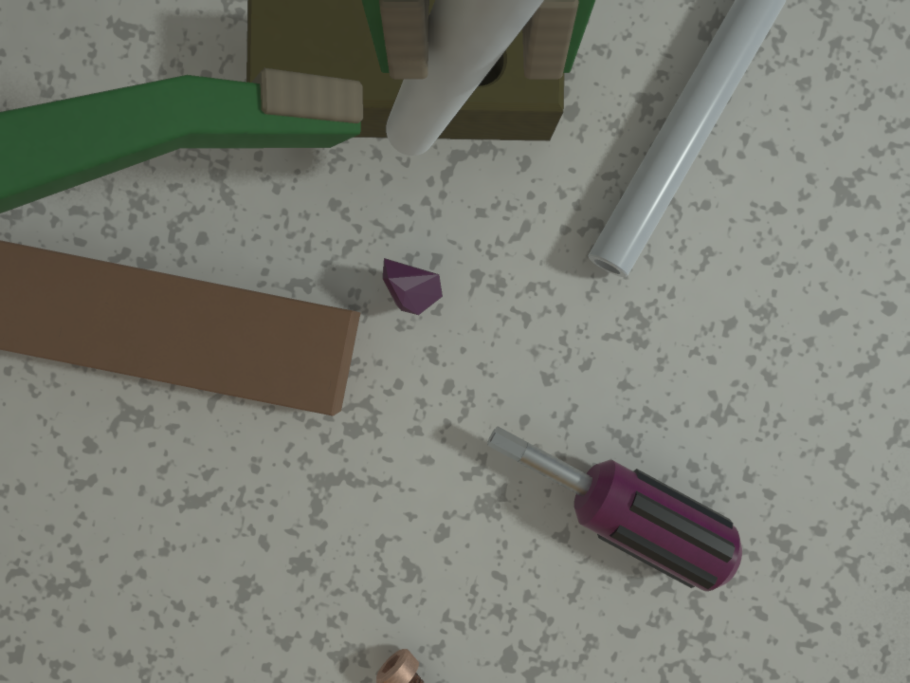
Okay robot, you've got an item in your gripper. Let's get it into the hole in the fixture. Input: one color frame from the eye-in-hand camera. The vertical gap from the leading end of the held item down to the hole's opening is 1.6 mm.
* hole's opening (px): [478, 59]
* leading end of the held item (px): [411, 130]
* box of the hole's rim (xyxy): [453, 33, 503, 84]
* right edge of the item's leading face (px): [435, 130]
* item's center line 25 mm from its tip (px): [427, 102]
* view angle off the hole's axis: 24 deg
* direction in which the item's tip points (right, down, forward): [-0.21, -0.08, 0.97]
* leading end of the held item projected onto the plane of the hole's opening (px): [411, 132]
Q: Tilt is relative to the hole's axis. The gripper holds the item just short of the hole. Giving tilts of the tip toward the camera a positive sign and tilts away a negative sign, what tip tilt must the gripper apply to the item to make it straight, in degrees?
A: +5°
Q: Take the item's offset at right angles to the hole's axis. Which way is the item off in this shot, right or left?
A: It's off to the left.
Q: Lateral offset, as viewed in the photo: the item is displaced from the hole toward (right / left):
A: Left
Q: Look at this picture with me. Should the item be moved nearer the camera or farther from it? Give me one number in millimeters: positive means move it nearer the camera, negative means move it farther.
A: -17.8 mm
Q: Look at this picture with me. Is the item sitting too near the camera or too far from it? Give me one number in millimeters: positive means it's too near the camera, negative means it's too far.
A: +17.8 mm
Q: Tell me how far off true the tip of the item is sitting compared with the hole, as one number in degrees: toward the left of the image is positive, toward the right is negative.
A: 12°
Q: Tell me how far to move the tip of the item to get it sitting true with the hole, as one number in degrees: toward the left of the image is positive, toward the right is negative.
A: -12°
